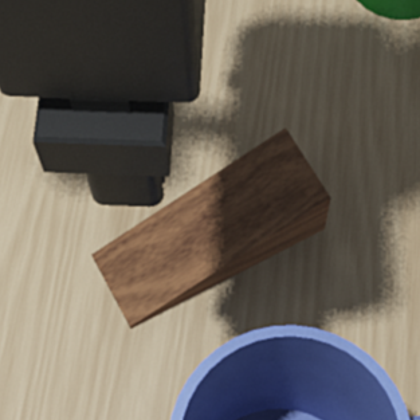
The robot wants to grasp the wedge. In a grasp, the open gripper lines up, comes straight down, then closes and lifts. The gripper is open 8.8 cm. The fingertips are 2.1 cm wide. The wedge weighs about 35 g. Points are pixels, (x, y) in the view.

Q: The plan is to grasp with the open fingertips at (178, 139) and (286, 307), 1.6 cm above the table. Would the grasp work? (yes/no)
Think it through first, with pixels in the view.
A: Way in: clear.
The fingers overlap it by 0.9 cm from their tips.
Width at the pads: 3.6 cm
Once gripped, the pads press on it head-on.
Weight: about 35 g
Center of mass: (235, 219), 0.3 cm horizontally from the middle of where it's gripped
The pads can hold that.
Answer: yes
